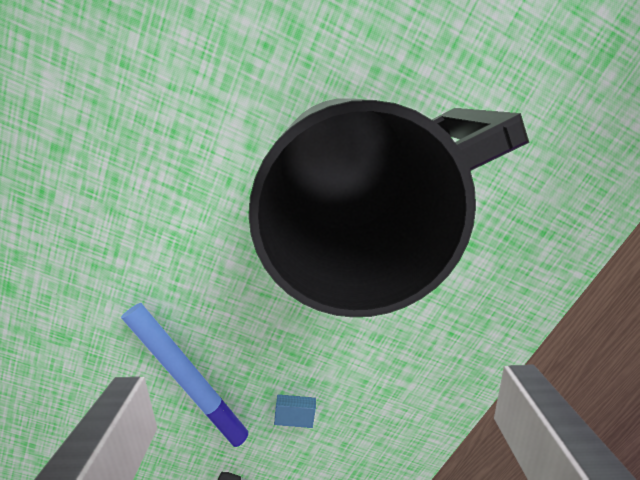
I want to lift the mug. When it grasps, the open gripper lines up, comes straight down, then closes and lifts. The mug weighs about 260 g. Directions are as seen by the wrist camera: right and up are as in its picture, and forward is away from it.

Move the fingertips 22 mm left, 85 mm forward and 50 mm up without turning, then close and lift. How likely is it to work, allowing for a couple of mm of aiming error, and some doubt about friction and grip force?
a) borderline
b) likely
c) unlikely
b
